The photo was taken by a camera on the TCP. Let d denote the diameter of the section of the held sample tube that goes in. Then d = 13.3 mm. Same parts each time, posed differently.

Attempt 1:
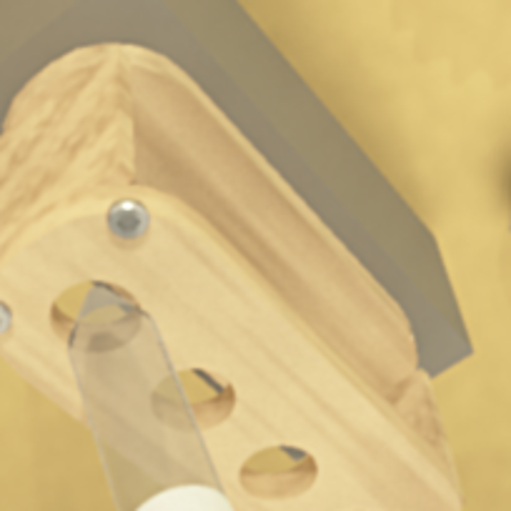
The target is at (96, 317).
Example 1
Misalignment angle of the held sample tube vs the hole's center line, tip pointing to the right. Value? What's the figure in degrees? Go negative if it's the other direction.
-11
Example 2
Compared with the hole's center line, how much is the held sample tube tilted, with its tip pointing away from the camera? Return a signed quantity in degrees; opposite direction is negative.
2
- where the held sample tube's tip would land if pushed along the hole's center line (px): (96, 284)

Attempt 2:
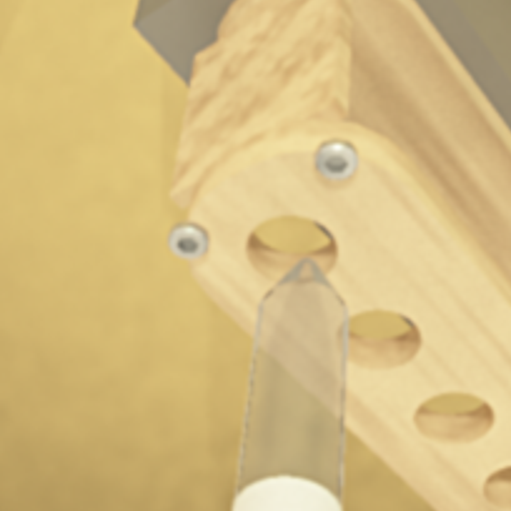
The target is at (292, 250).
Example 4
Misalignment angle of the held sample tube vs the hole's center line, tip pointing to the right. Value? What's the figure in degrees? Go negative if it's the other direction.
0
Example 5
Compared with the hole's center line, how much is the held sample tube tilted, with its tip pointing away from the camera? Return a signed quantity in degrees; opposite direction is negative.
5
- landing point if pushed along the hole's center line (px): (307, 255)

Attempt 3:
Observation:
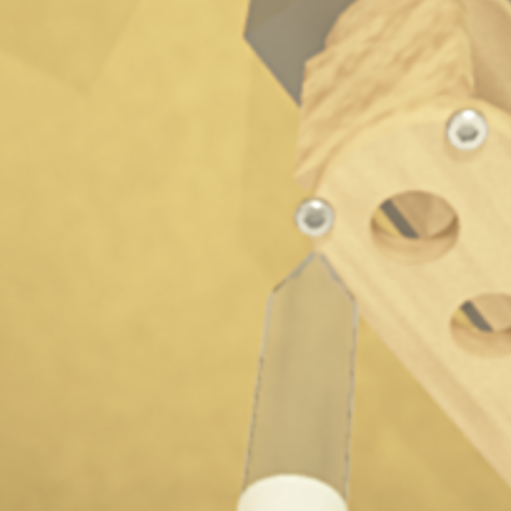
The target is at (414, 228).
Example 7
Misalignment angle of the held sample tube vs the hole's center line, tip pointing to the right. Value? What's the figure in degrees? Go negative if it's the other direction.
1
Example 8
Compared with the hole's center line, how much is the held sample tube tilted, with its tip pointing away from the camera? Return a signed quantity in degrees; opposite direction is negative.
-2
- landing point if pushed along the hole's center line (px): (319, 227)

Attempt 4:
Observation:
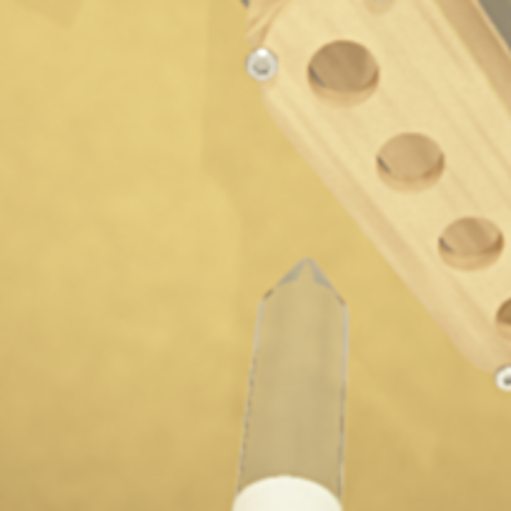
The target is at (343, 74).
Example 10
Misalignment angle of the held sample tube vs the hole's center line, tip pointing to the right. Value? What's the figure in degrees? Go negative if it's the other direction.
2
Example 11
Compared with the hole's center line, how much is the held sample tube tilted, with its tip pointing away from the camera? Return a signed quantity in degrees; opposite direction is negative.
-4
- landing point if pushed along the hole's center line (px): (312, 74)

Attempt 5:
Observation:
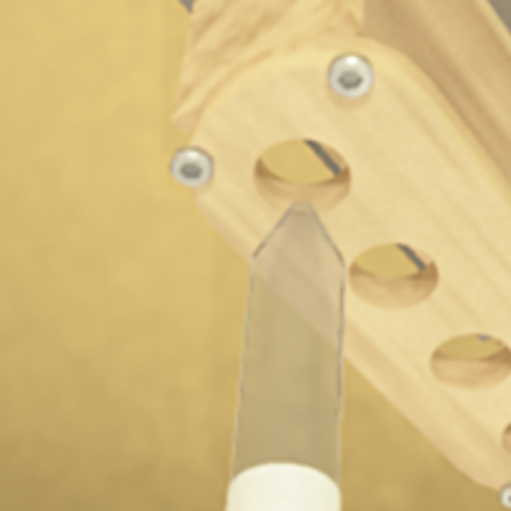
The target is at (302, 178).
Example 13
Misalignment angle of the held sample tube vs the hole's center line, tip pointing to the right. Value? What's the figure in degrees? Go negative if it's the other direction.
-1
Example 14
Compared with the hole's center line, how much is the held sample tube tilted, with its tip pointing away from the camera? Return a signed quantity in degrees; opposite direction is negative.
-2
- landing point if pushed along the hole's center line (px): (302, 202)

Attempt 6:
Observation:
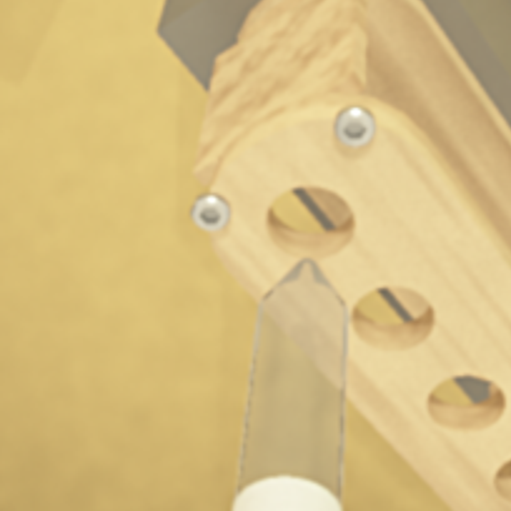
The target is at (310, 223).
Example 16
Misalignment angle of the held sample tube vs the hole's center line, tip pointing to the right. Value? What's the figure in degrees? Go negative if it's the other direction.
0
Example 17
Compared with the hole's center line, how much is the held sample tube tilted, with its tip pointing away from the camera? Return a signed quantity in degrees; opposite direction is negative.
0
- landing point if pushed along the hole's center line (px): (310, 223)

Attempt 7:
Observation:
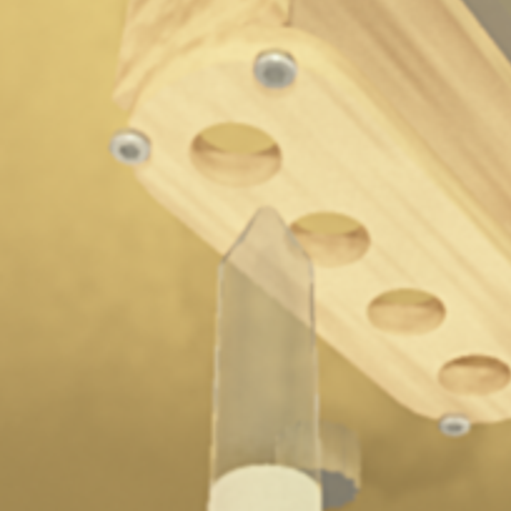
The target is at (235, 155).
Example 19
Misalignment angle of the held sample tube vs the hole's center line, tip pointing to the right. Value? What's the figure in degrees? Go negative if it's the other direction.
-3
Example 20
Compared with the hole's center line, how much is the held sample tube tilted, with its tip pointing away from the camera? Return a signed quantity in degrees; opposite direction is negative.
6
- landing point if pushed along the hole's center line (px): (271, 155)

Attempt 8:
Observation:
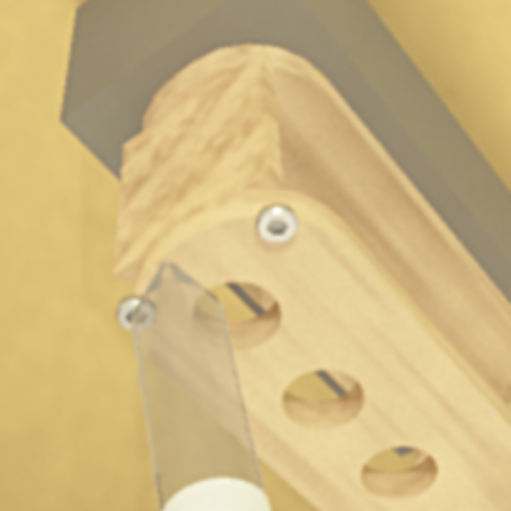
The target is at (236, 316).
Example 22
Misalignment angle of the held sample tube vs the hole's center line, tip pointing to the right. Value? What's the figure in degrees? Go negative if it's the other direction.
-7
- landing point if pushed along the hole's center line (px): (168, 260)
